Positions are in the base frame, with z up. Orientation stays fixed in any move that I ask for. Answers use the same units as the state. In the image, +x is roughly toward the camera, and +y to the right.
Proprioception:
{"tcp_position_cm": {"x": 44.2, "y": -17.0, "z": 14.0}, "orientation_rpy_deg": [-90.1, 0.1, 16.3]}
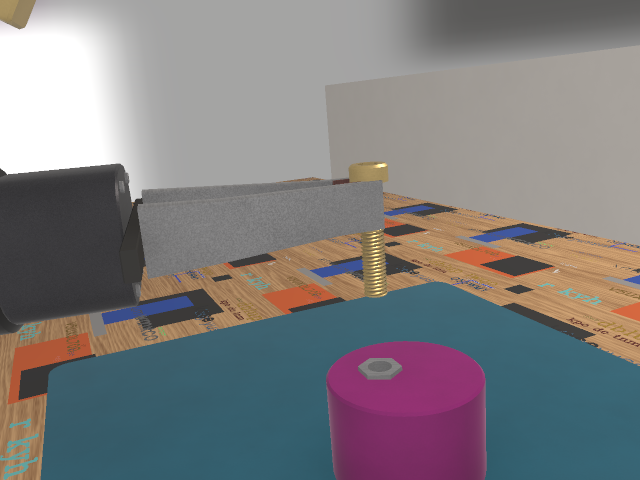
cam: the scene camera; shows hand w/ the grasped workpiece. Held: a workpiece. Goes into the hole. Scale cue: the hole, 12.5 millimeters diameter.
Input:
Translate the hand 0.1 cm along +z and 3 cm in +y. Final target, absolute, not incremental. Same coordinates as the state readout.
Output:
{"x": 44.2, "y": -14.0, "z": 14.1}

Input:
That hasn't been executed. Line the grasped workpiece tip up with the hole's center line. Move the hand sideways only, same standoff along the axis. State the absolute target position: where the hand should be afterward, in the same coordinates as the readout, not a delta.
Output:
{"x": 44.2, "y": -17.0, "z": 14.0}

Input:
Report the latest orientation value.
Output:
[-90.1, 0.1, 16.3]
